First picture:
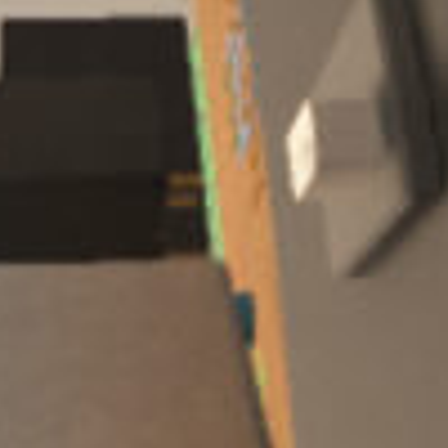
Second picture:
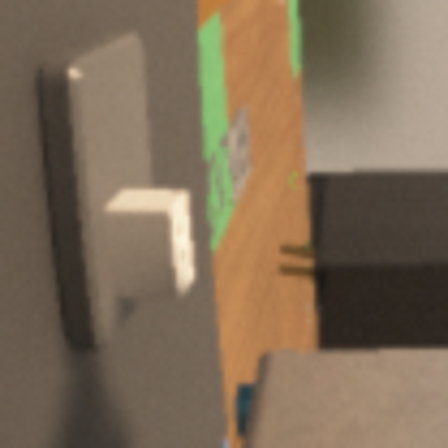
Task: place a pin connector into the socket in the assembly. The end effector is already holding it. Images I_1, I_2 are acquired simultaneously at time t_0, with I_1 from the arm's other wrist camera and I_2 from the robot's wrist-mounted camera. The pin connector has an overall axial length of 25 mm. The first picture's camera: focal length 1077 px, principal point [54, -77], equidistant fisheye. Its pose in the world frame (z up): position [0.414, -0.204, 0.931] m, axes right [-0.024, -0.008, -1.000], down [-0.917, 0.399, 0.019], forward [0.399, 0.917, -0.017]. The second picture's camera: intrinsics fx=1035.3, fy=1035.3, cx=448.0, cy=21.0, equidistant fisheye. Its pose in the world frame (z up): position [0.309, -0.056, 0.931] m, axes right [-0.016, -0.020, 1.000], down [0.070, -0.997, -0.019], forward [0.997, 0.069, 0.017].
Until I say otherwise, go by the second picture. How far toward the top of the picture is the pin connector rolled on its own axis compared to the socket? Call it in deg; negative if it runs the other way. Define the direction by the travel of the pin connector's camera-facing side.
-25
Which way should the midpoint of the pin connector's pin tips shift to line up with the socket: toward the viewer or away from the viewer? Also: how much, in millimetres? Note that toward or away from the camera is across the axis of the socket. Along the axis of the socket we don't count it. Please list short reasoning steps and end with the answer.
The second picture: tip at [279, 258], socket at [182, 244]
The first picture: tip at [199, 189], socket at [302, 151]
Let g be the gap along the axis, d the offset away from the second picture's camera, and s the offset downward in the second picture
s ≈ 1.6 mm
In the second picture it looks 11.9 mm out along the axis: 0.97 g + 0.24 d = 11.9
In the first picture it looks 4.1 mm across the axis (down is positive): -1.0 d - 0.04 s = 4.1
Solving: g = 13.3 mm, d = -4.2 mm
=> away, 4.2 mm
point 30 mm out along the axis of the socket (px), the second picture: [416, 244]
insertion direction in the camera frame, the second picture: [-1.00, 0.02, -0.02]
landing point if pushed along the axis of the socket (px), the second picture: [174, 257]
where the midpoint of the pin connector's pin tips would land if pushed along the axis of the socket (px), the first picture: [306, 184]
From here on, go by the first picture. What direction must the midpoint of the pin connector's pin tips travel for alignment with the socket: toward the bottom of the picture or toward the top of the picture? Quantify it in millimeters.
up, 4.1 mm
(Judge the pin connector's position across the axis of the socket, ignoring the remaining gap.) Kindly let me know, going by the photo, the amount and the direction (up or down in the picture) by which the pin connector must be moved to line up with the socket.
Up, 4.1 mm
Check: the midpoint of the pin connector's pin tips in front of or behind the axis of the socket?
in front
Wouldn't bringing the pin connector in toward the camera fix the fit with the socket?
No
